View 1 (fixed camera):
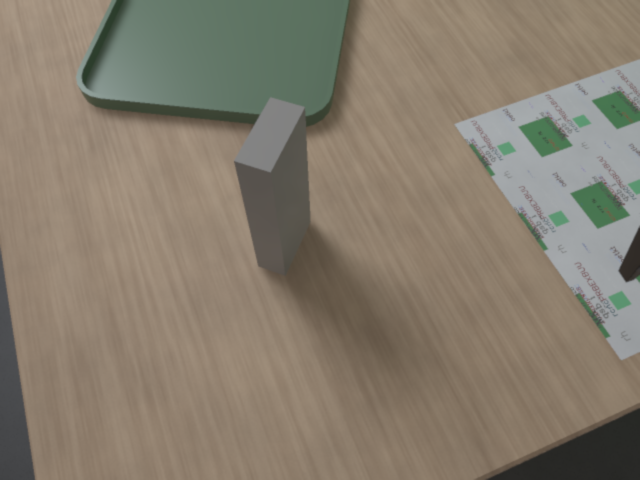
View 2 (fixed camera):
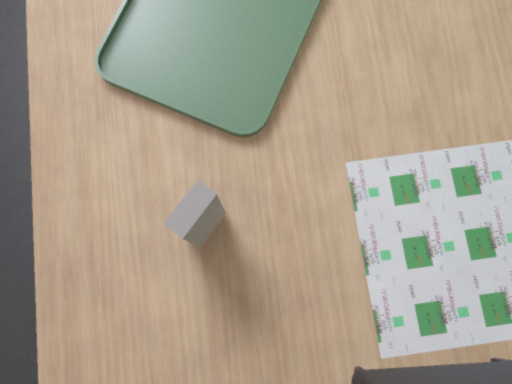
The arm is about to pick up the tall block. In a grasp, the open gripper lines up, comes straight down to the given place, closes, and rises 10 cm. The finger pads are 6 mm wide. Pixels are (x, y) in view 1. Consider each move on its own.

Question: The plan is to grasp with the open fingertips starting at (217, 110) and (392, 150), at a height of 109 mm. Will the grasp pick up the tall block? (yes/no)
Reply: yes

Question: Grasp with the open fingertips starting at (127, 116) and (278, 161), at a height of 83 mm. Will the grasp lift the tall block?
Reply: No.

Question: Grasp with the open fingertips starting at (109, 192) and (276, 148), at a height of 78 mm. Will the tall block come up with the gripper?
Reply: No.

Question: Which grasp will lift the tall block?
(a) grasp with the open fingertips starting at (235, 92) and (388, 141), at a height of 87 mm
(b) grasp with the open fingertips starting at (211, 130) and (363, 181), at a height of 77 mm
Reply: (b)

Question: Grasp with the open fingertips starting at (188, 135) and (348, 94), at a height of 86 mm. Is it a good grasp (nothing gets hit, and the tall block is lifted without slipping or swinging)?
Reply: No

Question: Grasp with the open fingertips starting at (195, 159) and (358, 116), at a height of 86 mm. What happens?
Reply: It slips out as the fingers close.

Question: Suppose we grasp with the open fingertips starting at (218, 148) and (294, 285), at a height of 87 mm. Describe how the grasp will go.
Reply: A finger catches its edge, and pushes it aside.

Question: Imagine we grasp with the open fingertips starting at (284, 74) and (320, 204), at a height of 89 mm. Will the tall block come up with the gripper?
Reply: No.

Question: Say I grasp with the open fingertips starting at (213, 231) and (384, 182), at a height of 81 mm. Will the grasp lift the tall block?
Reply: No.
